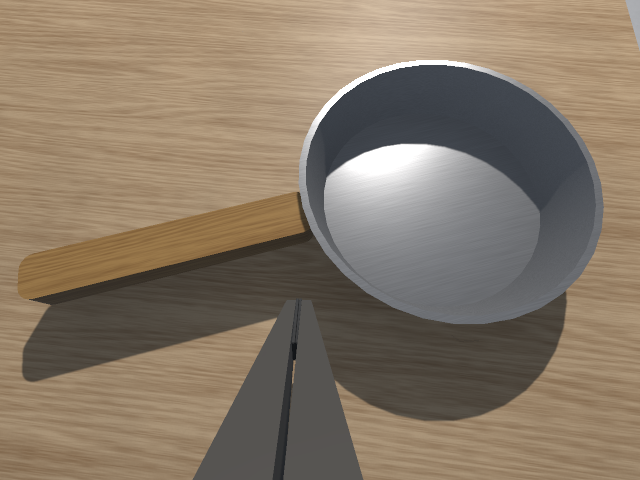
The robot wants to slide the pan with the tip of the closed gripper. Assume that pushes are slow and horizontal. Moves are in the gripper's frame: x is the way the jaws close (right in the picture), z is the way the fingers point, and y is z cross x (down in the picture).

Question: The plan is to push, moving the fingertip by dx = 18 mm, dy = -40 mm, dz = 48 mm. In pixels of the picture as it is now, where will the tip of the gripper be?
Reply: (337, 182)

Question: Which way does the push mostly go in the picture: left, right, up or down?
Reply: up

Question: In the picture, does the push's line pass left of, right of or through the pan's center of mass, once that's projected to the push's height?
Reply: Left of it

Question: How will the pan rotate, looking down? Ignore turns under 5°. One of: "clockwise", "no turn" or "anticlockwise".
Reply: clockwise
